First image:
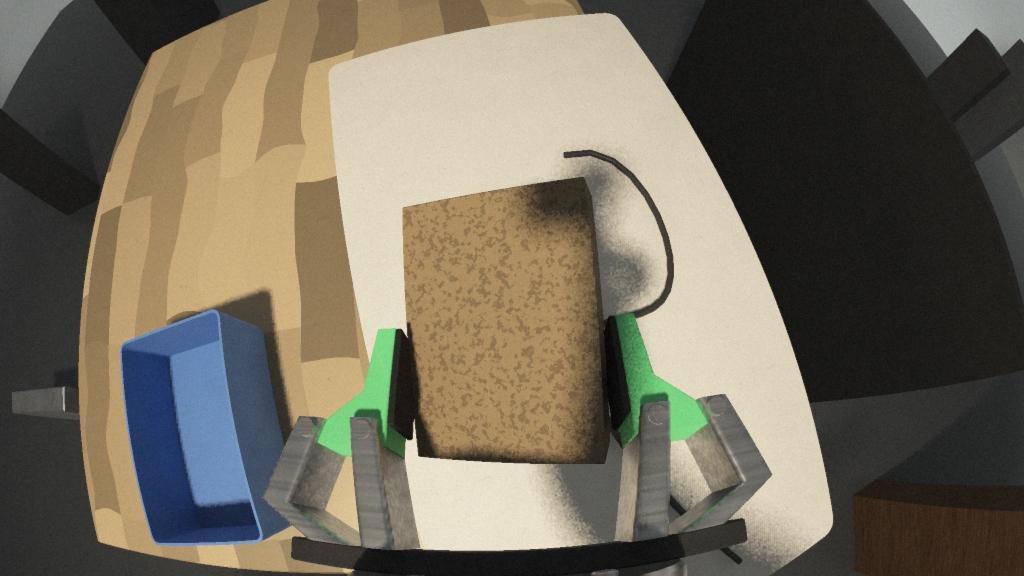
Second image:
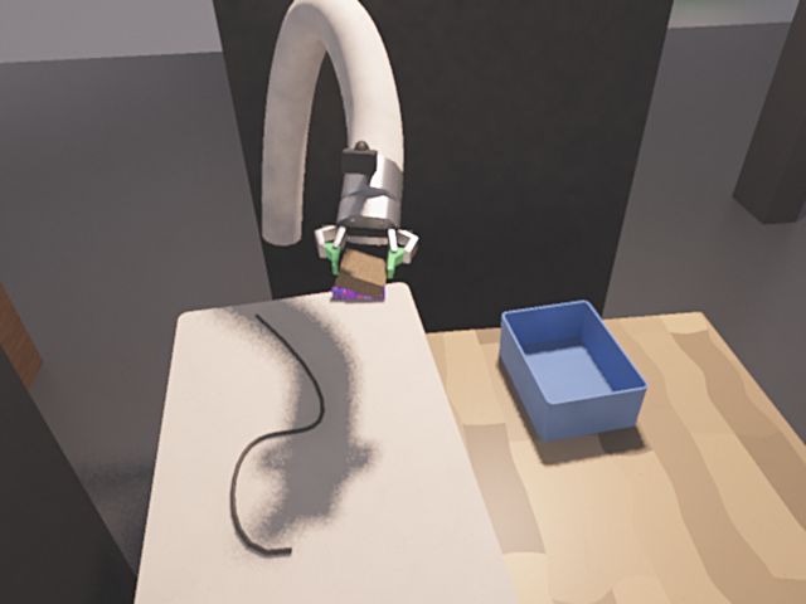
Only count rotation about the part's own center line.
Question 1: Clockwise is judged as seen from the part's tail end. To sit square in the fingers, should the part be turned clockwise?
yes
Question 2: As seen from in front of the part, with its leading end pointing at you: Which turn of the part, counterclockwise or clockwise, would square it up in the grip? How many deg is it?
counterclockwise, 15.3°
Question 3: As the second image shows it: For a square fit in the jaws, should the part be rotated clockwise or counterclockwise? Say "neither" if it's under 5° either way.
counterclockwise
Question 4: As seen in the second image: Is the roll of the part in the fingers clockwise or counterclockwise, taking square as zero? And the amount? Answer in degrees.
clockwise, 15.3°
